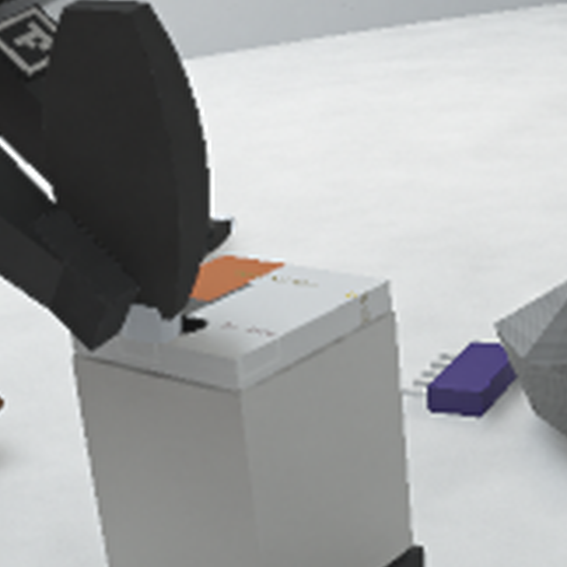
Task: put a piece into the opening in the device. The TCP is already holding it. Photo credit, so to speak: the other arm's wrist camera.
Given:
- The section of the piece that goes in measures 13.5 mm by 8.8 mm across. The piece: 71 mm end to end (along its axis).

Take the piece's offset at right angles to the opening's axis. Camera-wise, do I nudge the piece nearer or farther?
farther
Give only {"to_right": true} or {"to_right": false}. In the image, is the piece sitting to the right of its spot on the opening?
{"to_right": false}
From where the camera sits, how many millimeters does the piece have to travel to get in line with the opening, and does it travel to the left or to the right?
6 mm, to the right
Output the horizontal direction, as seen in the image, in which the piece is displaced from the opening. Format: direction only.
left
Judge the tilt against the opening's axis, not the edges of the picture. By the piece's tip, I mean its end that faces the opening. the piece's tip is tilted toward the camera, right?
no
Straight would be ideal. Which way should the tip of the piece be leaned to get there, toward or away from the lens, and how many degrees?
Toward the lens, 10.9°
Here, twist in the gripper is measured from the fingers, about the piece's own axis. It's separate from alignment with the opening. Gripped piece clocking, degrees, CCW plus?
+12.4°
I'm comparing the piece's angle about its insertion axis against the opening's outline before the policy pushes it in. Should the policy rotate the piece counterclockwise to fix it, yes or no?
No.
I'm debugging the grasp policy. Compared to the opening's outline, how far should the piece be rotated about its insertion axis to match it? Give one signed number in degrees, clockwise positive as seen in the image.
12.3°
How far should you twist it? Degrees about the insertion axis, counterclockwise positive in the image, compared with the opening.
-12.3
